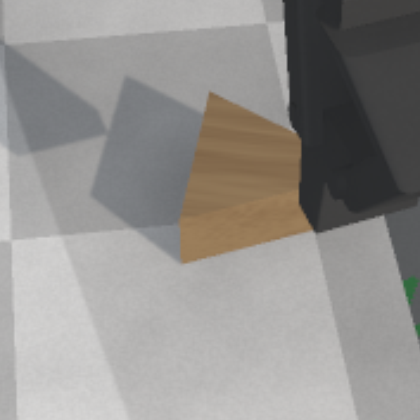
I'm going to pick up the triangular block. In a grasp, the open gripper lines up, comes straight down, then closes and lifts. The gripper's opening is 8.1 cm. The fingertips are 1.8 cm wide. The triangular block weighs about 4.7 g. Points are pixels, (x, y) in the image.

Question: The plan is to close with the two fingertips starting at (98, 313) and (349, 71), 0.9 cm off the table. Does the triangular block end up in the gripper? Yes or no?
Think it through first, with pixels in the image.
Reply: Way in: clear.
The fingers overlap it by 0.3 cm from their tips.
Width at the pads: 3.1 cm
Once gripped, the pads press on it head-on.
Weight: about 4.7 g
Center of mass: (253, 181), 0.3 cm horizontally from the middle of where it's gripped
The pads can hold that.
Answer: Yes
